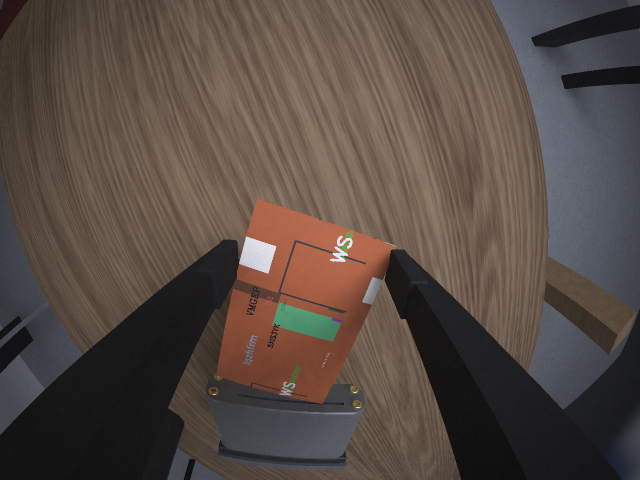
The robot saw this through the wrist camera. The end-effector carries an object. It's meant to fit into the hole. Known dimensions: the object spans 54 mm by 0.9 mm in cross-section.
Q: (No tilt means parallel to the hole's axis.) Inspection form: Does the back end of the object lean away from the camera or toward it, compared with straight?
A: The back end leans 5° away from the camera.
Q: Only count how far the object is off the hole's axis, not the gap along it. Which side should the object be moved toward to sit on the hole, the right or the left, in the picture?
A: right
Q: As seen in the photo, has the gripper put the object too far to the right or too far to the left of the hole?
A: It has put it too far to the left.
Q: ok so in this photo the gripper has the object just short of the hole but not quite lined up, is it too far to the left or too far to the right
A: too far to the left
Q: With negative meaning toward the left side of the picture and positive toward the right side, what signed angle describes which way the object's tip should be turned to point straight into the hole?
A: +12°
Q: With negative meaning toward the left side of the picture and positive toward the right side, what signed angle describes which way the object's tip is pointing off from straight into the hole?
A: -12°
